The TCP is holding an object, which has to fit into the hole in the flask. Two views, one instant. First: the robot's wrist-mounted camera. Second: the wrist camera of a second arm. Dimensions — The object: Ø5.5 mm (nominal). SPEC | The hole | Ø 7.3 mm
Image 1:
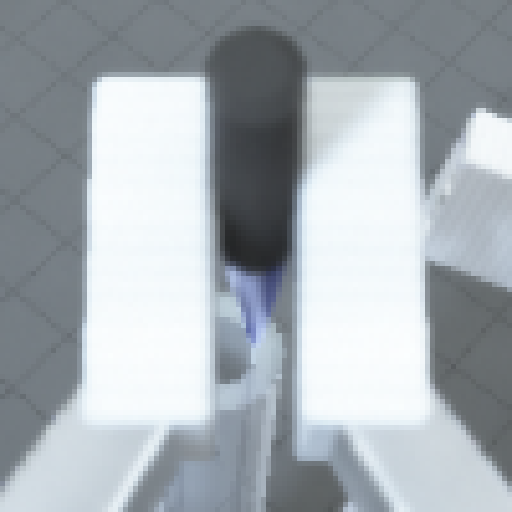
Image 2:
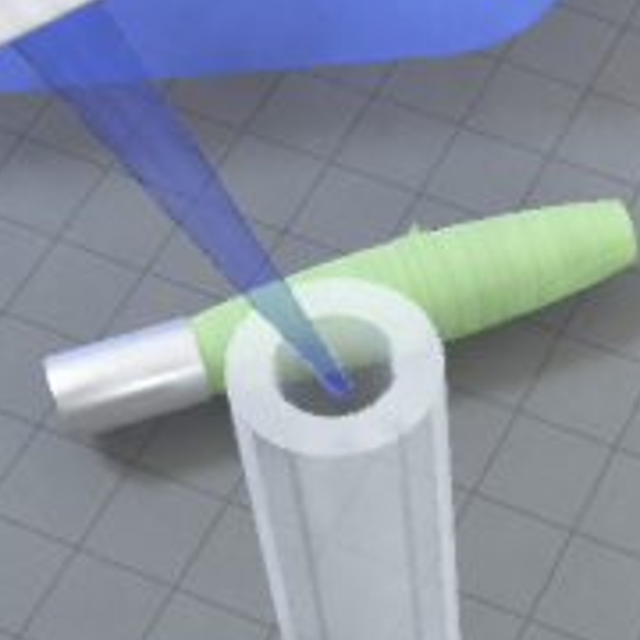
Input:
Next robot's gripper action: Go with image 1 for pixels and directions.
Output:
Tilt the object's tail end 18.8° farther from the camera, pivoting on its bottom. Move the object 4 mm left. Then slide it straight in.
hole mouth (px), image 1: (218, 351)
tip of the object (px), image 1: (256, 341)
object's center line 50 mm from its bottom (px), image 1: (256, 213)
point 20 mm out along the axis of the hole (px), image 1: (226, 241)
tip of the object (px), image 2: (342, 389)
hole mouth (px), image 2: (334, 364)
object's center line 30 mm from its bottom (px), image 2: (67, 34)
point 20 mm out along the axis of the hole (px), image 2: (301, 126)
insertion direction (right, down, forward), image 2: [-0.02, 0.50, 0.87]
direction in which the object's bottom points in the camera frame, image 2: [0.30, 0.43, 0.85]
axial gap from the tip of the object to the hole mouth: 2 mm
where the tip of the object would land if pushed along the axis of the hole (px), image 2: (346, 414)
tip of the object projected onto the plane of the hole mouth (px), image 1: (254, 353)
